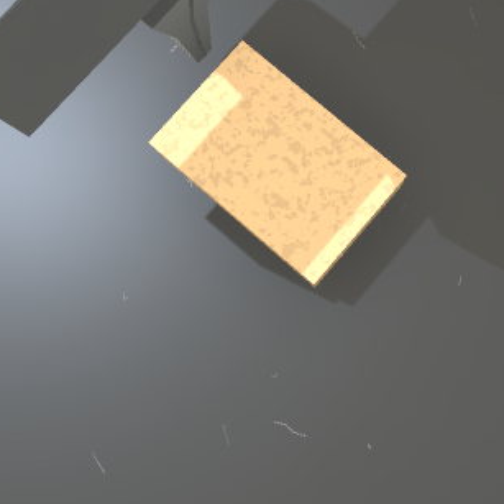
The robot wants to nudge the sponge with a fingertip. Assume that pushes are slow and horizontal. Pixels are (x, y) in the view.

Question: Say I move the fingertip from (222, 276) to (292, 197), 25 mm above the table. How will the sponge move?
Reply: It slides, and turns counterclockwise by about 15° (seen from above).
